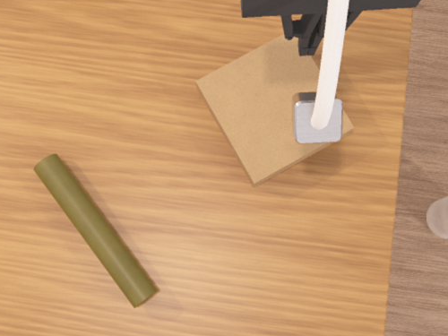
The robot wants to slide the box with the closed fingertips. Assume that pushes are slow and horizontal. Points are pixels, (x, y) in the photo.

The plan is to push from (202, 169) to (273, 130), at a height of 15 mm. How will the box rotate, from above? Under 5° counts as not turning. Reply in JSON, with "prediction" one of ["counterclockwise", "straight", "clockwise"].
{"prediction": "counterclockwise"}
